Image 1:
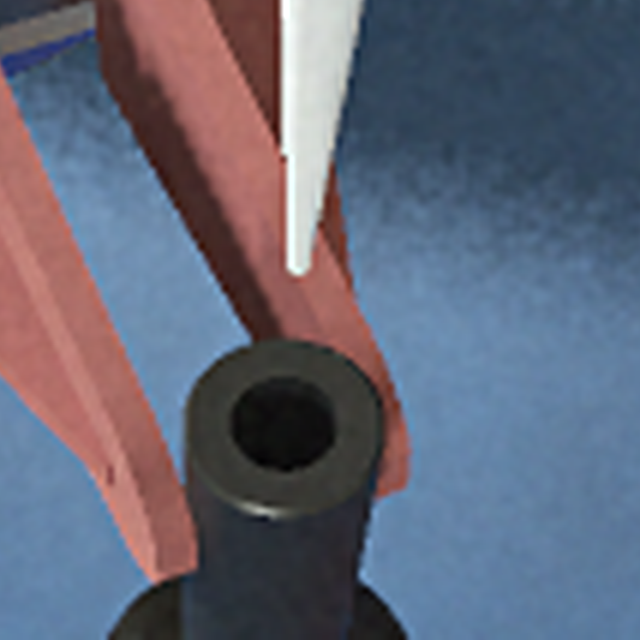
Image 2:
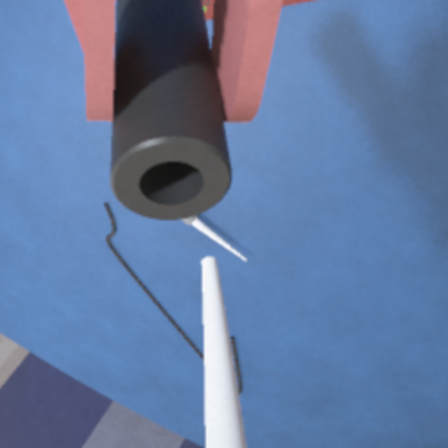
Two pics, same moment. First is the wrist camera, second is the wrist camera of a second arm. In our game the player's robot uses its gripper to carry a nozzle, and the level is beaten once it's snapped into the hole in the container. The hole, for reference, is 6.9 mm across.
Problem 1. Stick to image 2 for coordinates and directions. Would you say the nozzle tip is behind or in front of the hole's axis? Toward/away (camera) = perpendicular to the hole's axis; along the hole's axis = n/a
In front
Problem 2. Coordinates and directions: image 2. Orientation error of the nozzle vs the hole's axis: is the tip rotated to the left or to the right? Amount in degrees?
0°
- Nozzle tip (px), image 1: (298, 265)
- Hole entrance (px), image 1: (284, 423)
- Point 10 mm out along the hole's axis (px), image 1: (290, 360)
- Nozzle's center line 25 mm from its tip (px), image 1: (318, 43)
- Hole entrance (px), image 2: (171, 183)
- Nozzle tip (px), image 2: (209, 261)
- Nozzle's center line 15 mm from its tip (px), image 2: (223, 419)
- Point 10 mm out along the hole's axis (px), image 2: (176, 259)
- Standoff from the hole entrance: 0.0133 m
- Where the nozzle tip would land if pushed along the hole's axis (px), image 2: (198, 155)
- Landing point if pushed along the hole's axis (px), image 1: (290, 356)
